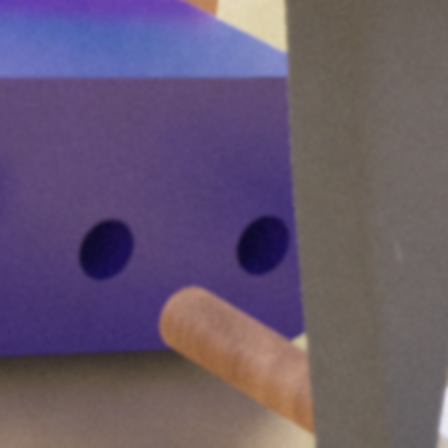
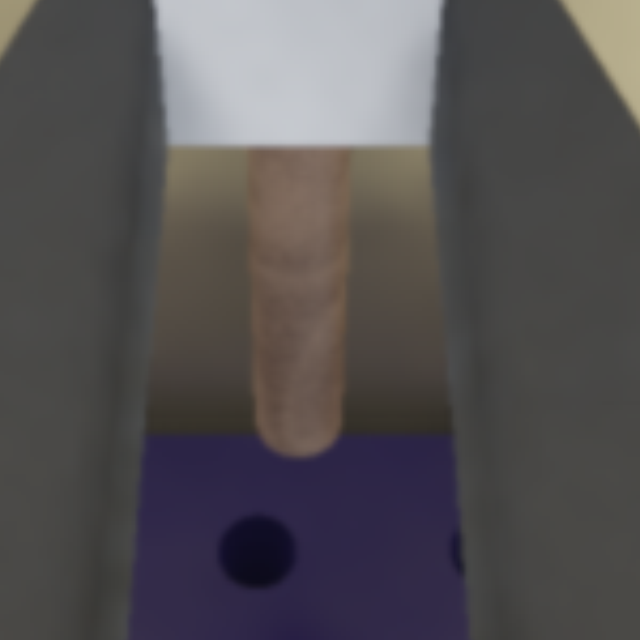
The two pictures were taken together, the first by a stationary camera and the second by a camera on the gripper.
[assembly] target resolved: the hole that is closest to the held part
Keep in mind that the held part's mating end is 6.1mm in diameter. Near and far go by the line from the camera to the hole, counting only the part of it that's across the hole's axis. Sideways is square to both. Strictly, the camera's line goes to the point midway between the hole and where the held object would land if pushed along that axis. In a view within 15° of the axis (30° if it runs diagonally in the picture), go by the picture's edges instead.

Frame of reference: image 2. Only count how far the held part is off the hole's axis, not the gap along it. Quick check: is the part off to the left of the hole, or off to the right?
It's off to the right.
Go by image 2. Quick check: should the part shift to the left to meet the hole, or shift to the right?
It should shift to the left.
